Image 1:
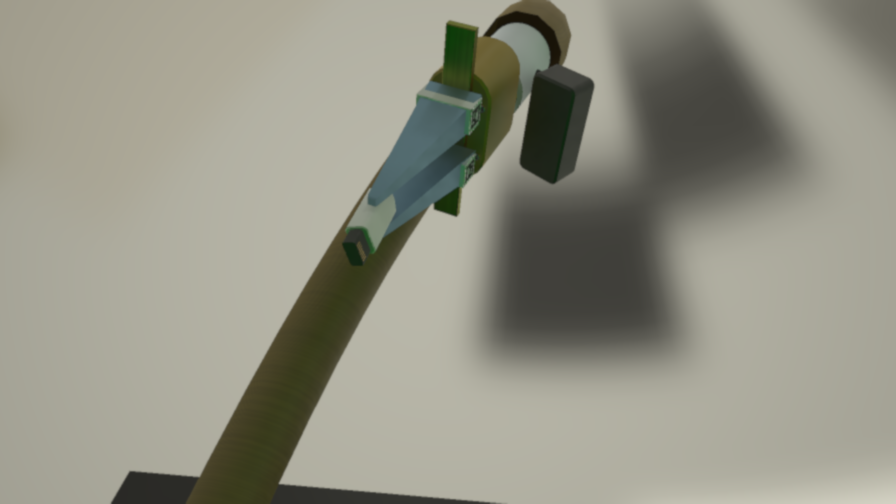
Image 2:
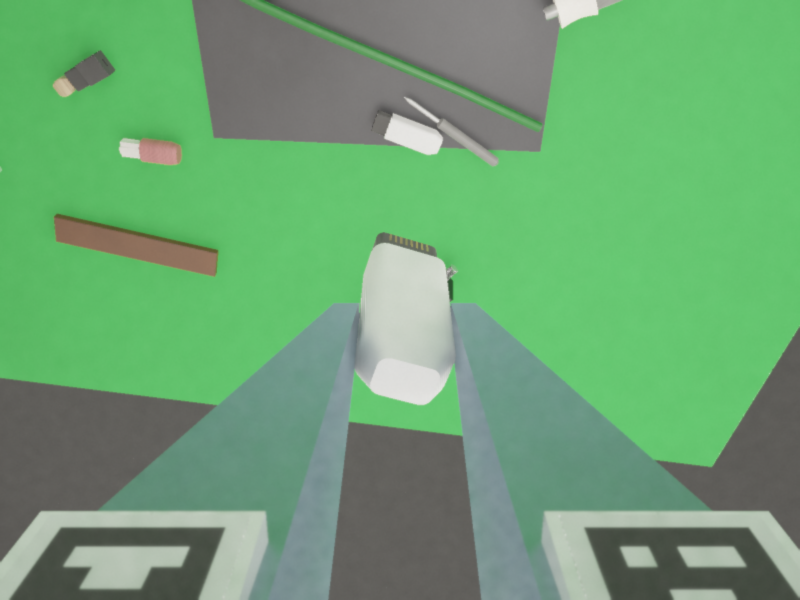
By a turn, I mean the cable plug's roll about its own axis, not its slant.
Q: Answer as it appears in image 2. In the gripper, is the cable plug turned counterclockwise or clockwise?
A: clockwise
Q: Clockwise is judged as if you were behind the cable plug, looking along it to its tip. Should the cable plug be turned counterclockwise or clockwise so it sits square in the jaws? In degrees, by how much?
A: counterclockwise, 18 degrees
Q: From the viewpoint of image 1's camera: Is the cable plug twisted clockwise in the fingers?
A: no
